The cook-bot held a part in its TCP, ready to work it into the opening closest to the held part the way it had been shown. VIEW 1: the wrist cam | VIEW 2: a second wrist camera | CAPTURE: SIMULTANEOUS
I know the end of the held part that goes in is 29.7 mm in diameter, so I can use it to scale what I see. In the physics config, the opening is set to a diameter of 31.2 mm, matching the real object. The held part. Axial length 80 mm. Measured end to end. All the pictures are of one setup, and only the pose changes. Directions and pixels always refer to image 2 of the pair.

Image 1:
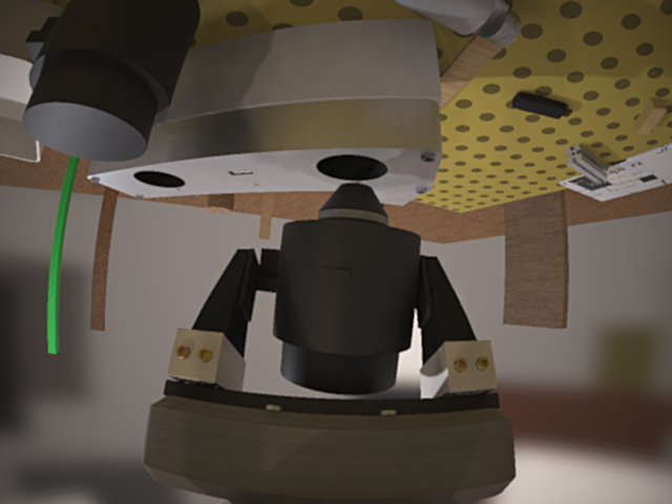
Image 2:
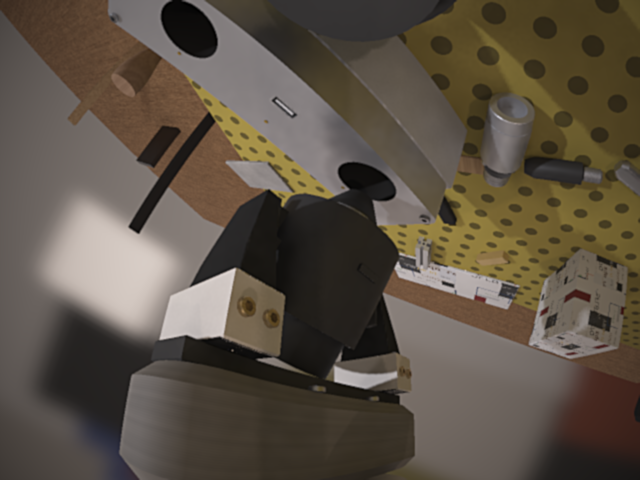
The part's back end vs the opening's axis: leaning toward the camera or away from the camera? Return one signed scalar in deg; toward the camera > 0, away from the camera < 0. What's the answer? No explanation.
0
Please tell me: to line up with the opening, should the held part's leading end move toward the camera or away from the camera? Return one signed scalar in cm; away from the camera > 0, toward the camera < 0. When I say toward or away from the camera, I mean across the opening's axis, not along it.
-0.26
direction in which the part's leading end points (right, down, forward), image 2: [0.48, -0.83, 0.28]

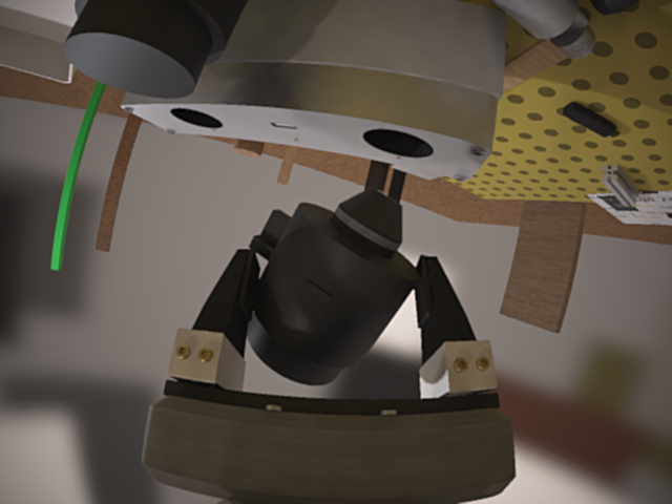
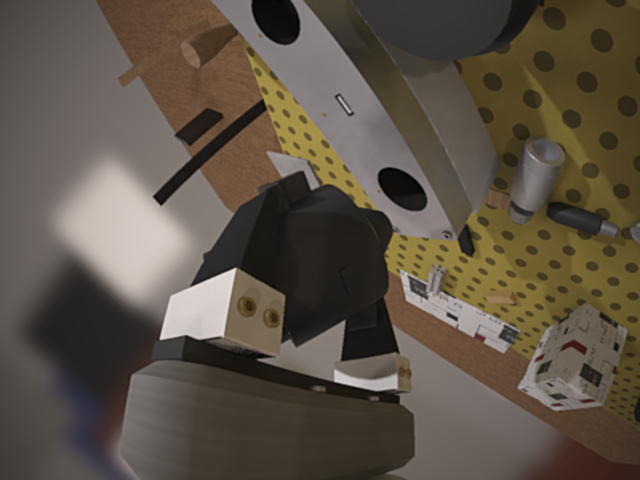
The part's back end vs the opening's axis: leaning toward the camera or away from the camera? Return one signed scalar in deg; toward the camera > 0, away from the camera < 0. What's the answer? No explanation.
+2
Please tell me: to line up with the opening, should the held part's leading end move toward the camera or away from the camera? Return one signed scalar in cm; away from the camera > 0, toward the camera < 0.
+0.36
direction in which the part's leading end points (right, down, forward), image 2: [0.86, -0.44, 0.26]

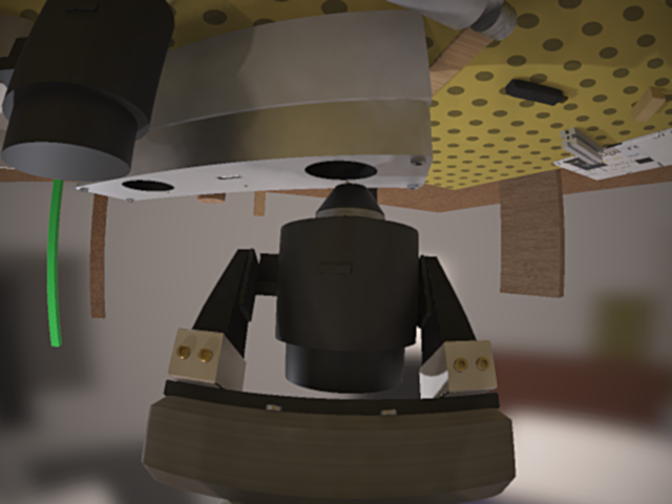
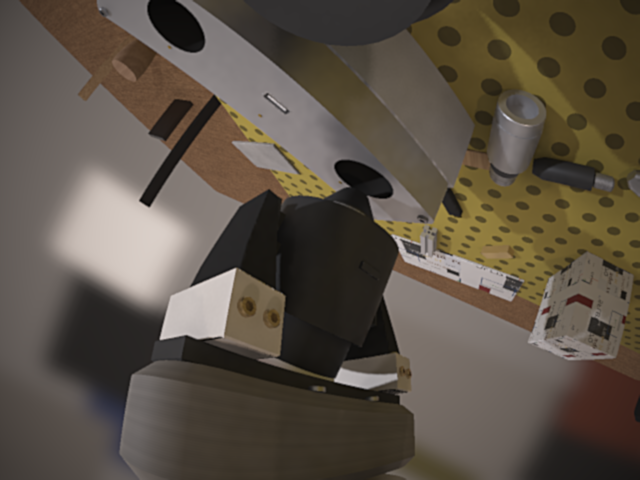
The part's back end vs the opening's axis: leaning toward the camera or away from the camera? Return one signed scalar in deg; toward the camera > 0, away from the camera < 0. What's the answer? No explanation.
+5
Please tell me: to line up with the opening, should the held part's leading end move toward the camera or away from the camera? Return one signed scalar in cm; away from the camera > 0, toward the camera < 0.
-0.65
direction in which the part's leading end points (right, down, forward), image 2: [0.41, -0.87, 0.28]
